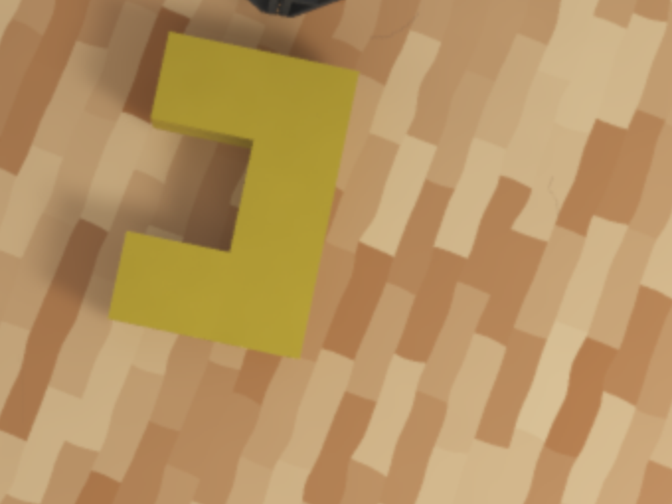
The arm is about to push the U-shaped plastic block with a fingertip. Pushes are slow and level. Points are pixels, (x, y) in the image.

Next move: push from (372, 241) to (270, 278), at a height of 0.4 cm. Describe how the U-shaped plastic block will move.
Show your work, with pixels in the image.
In the image, it goes mostly left.
The center of mass is at (245, 200).
The push's line passes below the center of mass.
Pushing left, below the center of mass, turns it clockwise.
Answer: It slides, and turns clockwise by about 20° (seen from above).
